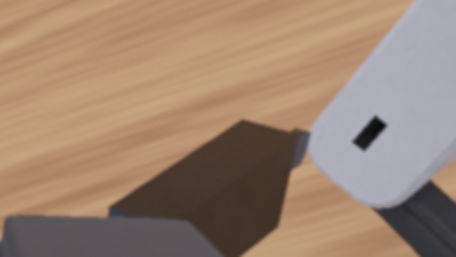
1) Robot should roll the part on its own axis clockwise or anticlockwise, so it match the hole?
clockwise
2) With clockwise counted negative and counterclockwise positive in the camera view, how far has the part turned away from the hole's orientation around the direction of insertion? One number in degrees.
+25°
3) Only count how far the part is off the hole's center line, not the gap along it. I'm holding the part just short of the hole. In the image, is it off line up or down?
up
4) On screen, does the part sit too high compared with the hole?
Yes
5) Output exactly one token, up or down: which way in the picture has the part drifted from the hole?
up
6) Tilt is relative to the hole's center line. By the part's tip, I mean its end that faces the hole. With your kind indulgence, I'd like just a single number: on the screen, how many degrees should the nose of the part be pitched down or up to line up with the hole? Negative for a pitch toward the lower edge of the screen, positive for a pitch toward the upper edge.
-2°
